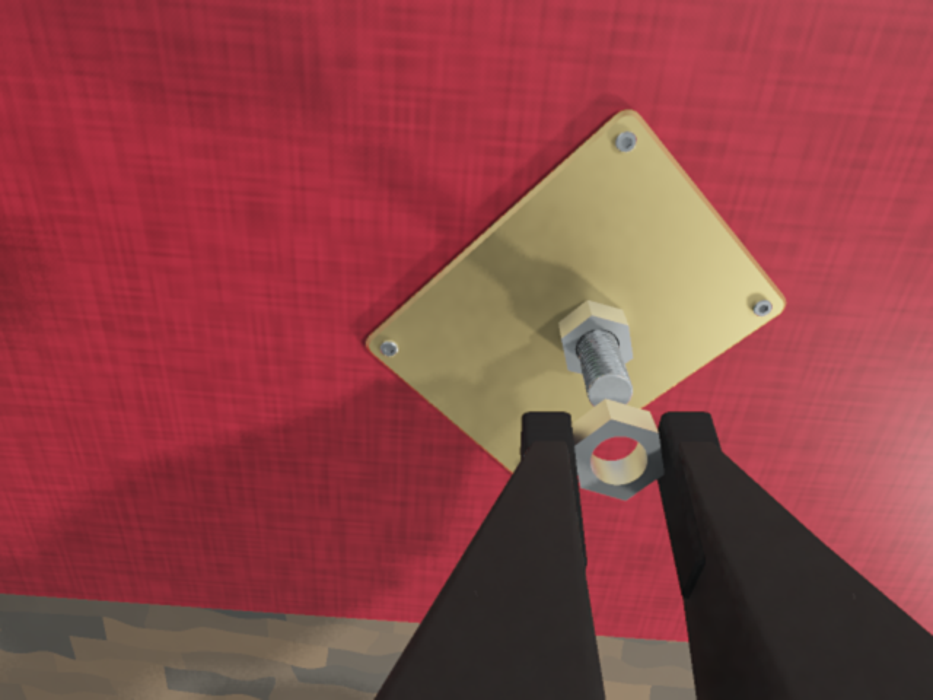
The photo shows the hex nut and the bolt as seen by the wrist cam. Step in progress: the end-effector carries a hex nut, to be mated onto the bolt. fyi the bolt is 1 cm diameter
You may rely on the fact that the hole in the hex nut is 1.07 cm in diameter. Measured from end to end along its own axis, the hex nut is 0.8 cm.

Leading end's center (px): (612, 438)
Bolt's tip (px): (610, 394)
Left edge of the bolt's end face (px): (588, 399)
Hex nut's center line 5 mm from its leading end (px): (616, 451)
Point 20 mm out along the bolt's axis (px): (626, 452)
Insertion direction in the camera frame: [0.03, -0.50, 0.86]
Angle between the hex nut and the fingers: 22.4°
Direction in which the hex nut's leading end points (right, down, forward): [0.06, -0.39, 0.92]
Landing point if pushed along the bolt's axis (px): (602, 402)
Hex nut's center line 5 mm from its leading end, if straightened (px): (616, 454)

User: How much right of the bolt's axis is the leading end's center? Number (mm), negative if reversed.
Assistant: -2.0

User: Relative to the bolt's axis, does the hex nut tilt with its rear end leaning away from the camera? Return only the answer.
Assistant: No

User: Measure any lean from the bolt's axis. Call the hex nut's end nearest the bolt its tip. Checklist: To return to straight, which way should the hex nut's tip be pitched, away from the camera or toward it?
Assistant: The tip should be pitched 7.5° toward the camera.

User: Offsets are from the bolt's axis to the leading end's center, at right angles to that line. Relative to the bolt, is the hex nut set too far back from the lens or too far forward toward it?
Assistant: Too far back from the lens, 1.6 mm.

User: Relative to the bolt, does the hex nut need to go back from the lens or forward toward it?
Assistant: Forward toward the lens, 1.6 mm.
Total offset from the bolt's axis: 2.6 mm
